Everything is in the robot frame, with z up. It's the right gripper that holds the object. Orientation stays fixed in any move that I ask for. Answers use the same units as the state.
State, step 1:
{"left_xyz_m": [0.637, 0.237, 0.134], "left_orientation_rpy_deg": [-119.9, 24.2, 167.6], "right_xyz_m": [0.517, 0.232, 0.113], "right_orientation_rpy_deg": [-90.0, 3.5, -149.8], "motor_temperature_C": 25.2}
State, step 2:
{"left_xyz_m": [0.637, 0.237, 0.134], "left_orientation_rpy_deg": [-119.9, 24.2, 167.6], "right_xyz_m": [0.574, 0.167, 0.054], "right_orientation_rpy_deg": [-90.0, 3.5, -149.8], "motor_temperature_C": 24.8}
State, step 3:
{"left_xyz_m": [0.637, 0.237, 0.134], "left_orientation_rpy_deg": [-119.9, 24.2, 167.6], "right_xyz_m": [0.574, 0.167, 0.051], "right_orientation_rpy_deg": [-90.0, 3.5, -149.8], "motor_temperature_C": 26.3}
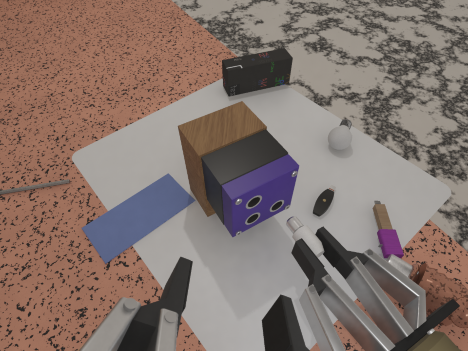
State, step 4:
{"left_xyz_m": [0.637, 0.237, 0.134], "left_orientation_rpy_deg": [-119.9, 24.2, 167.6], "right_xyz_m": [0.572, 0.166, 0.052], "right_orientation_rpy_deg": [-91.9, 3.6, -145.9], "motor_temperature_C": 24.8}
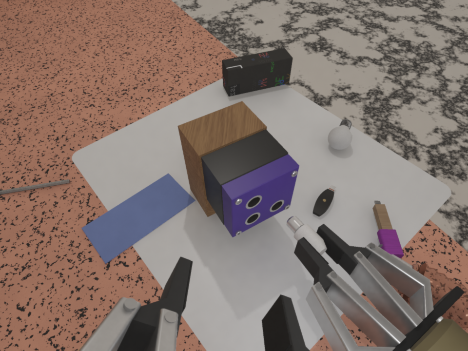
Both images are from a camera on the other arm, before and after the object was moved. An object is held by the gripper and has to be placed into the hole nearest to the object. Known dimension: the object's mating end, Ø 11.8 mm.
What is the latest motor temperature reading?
24.8 C
